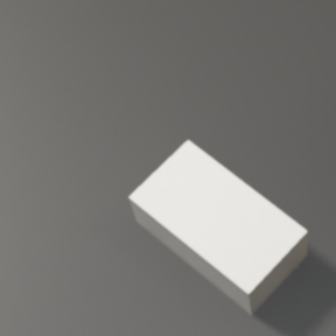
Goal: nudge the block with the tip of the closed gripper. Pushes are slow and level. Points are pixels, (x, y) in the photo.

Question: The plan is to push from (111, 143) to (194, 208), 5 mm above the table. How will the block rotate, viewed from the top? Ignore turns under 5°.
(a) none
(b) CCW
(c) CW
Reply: a
